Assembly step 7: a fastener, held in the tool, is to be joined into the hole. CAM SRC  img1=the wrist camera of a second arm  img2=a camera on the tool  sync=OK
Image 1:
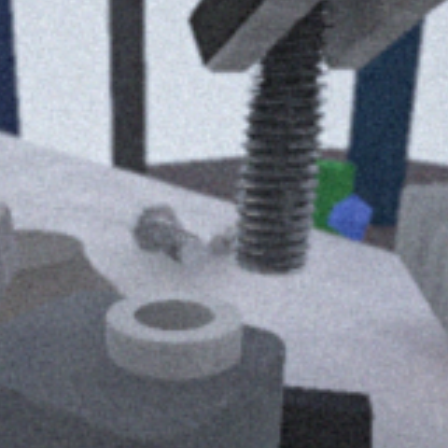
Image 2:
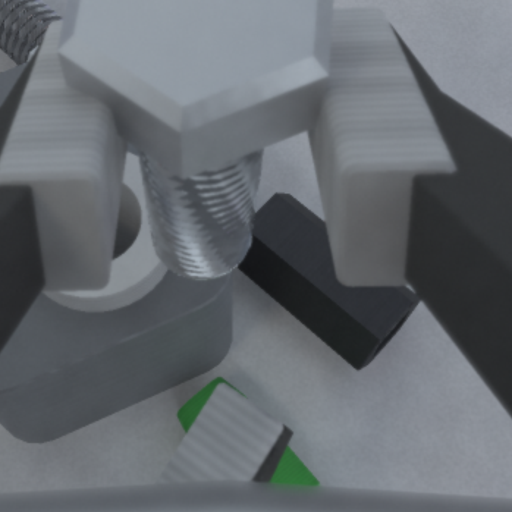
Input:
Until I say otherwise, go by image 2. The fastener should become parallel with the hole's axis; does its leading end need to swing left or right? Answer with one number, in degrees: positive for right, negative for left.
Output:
1

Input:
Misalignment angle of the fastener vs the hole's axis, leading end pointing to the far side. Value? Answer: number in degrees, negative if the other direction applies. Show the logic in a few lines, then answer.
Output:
If it were straight, the fastener would be seen about 22° from end-on
It's seen about 20° from end-on
Its upper end leans 22 - 20 = 2° to the near side, so its leading end points to the far side
Answer: 2

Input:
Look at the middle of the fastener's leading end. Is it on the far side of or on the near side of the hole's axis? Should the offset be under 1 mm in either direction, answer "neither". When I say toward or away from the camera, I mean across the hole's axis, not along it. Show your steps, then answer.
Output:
Image 2: leading end at [201, 233], hole at [92, 218]
Image 1: leading end at [268, 264], hole at [174, 314]
Let g be the gap along the axis, d the offset away from image 2's camera, and s the offset to the right in image 2
s ≈ 16.8 mm
In image 2 it looks -7.5 mm out along the axis: 0.42 g + 0.9 d - 0.11 s = -7.5
In image 1 it looks 10.5 mm out along the axis: 0.93 g + 0.26 d + 0.27 s = 10.5
Solving: g = 9.4 mm, d = -10.7 mm
Answer: near side
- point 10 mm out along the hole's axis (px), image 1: [174, 268]
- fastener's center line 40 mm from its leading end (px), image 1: [290, 58]
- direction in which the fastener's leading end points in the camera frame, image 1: [-0.03, 0.94, 0.34]
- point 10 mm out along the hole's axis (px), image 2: [84, 194]
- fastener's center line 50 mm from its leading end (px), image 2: [199, 73]
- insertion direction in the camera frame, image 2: [0.10, 0.47, 0.88]
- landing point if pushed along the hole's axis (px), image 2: [202, 255]
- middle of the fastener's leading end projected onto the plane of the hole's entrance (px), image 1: [265, 307]

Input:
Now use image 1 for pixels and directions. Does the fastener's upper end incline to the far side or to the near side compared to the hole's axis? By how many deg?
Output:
near side, 1°
